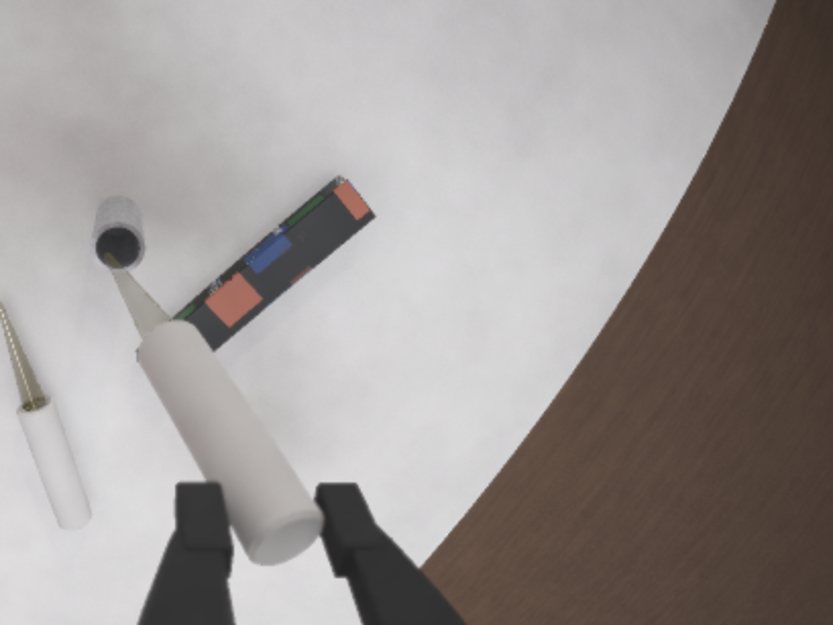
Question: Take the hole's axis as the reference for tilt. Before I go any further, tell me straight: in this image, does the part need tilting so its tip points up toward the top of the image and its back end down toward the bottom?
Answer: No
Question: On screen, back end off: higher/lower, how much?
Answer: Lower, 14°
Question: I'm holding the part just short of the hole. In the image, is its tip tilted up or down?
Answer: Up
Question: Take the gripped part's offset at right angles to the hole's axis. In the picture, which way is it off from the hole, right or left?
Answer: left
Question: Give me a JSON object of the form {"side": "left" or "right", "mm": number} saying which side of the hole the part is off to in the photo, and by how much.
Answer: {"side": "left", "mm": 3.1}
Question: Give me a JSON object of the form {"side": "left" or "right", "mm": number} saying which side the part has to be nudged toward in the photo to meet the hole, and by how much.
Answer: {"side": "right", "mm": 3.1}
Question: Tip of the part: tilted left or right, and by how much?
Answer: Left by 20°
